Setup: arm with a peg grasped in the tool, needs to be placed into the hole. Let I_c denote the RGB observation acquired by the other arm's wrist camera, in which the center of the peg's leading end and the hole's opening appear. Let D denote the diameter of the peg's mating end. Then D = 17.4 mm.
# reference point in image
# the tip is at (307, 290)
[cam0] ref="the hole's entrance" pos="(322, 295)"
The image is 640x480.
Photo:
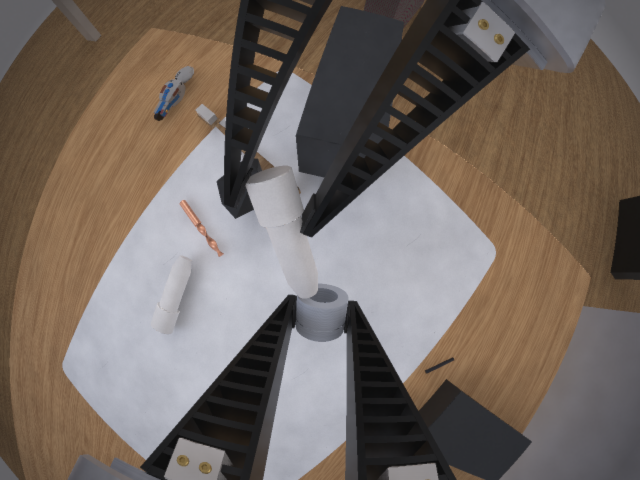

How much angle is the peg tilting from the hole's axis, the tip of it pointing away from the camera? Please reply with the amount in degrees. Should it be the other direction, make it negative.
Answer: 15
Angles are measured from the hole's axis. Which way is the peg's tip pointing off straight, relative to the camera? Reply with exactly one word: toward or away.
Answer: away
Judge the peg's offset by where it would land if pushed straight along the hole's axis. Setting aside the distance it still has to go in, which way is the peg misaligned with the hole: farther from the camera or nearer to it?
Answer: Nearer
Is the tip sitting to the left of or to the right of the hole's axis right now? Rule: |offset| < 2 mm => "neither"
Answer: left
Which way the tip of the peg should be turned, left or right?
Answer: It should be turned to the left.
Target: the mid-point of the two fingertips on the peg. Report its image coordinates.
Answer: (270, 212)
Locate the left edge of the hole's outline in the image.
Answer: (307, 293)
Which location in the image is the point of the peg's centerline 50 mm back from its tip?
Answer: (279, 211)
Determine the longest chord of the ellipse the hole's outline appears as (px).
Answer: 30 px
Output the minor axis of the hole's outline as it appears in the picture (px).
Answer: 14 px
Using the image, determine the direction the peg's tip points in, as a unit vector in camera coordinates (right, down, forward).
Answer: [0.22, 0.82, 0.53]
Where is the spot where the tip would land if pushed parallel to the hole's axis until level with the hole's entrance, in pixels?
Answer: (306, 299)
